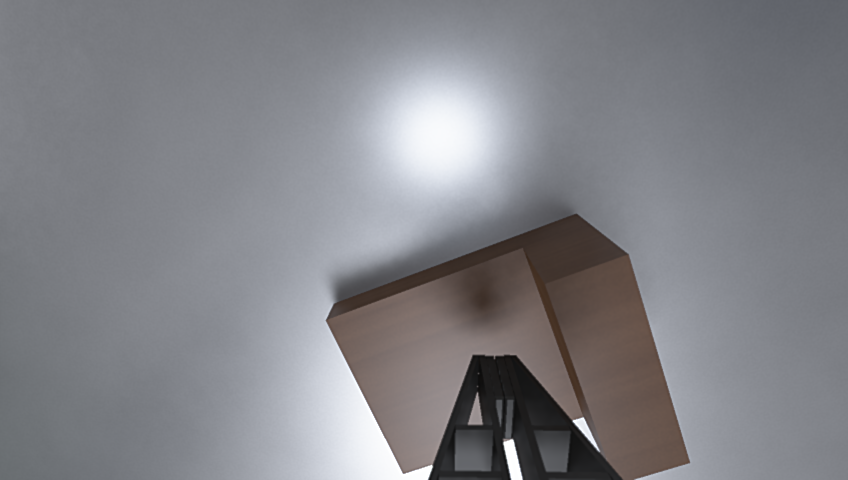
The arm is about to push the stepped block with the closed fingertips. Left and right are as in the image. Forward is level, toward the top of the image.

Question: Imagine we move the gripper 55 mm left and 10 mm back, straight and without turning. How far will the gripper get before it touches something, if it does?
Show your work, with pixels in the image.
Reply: Path of the gripper's tip: (493, 373) to (291, 403)
Height above the table: 27 mm to 27 mm
Nothing is in the way.
Answer: All the way
